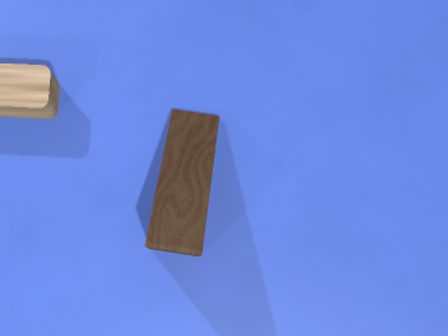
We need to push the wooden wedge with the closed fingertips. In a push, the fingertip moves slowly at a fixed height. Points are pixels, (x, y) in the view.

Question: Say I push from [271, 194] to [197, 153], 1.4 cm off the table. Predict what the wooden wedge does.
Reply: It slides, and turns counterclockwise by about 20° (seen from above).
